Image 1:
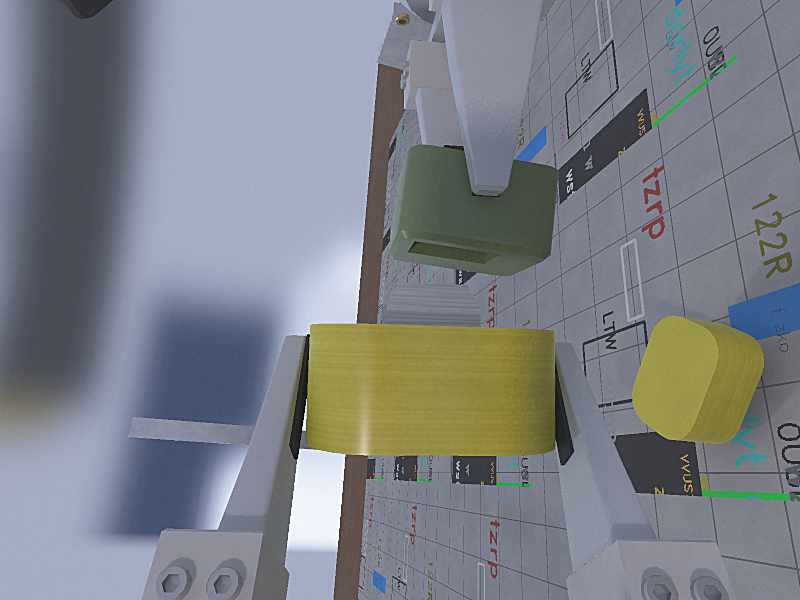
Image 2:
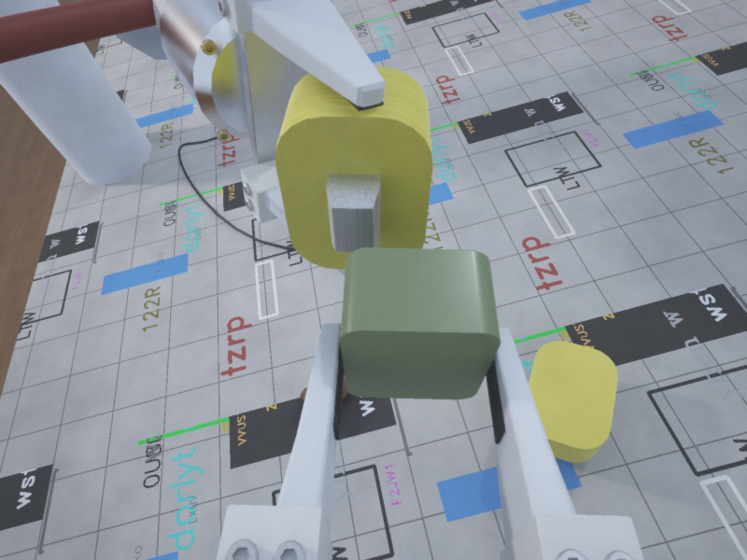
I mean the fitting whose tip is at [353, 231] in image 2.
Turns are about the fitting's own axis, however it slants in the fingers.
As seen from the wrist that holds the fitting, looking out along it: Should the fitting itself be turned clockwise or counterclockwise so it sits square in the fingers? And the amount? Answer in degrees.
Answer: 6° counterclockwise
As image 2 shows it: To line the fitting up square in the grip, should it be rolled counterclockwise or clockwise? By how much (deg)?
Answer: 6° clockwise
